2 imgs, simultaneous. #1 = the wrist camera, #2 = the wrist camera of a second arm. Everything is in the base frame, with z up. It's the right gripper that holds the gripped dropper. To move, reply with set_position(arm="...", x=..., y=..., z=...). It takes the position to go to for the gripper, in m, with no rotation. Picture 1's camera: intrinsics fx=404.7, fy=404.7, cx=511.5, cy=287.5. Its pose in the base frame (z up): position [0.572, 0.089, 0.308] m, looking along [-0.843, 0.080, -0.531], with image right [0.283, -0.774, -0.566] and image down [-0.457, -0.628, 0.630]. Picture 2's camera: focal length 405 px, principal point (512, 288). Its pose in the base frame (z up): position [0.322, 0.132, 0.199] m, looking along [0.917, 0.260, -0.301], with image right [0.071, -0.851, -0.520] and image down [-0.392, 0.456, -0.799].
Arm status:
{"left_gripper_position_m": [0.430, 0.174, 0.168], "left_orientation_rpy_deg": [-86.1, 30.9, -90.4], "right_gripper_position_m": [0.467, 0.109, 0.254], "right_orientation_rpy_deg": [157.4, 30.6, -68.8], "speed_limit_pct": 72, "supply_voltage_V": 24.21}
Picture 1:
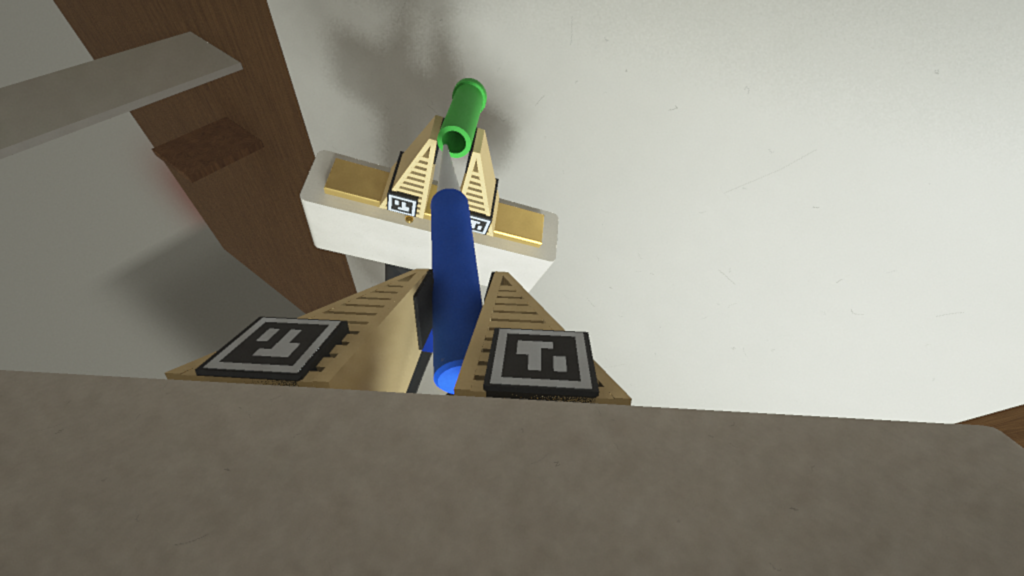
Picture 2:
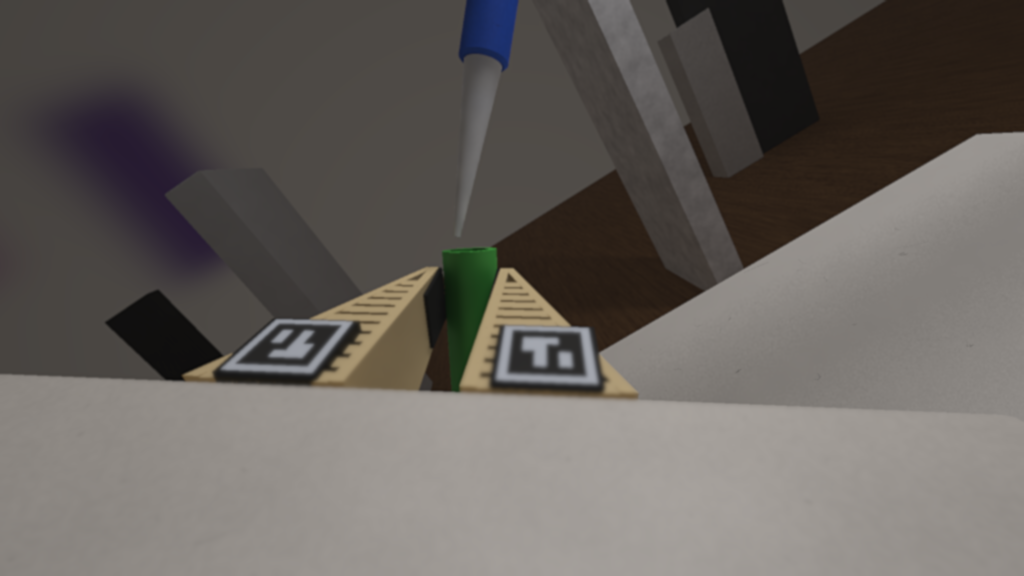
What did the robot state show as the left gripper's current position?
[0.430, 0.174, 0.168]
